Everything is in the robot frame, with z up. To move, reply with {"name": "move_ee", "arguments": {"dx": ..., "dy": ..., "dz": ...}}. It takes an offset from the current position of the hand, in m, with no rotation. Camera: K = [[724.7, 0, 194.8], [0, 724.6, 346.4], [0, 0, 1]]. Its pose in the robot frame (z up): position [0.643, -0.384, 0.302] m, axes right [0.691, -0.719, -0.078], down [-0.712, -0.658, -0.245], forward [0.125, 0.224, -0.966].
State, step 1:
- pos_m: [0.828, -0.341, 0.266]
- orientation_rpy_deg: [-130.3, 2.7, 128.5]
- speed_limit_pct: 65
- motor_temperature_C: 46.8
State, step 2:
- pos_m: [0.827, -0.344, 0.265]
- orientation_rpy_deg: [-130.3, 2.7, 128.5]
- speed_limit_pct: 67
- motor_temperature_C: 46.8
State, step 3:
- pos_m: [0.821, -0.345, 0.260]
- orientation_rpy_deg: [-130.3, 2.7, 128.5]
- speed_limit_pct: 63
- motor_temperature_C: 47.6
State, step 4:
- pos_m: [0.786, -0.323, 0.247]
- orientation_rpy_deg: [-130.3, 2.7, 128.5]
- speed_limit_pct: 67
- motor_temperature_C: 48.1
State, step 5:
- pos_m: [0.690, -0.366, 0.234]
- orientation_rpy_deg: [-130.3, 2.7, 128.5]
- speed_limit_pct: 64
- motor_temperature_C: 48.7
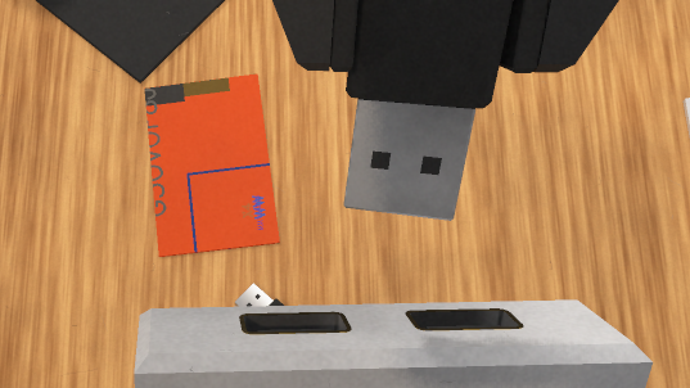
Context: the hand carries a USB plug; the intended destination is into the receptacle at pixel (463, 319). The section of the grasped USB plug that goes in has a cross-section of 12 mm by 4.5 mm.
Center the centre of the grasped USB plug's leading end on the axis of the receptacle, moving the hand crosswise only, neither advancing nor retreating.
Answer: {"name": "move_ee", "arguments": {"dx": 0.010, "dy": -0.006, "dz": -0.005}}
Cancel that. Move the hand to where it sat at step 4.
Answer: {"name": "move_ee", "arguments": {"dx": 0.096, "dy": 0.043, "dz": 0.013}}
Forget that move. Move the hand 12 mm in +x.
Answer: {"name": "move_ee", "arguments": {"dx": 0.012, "dy": 0.000, "dz": 0.000}}
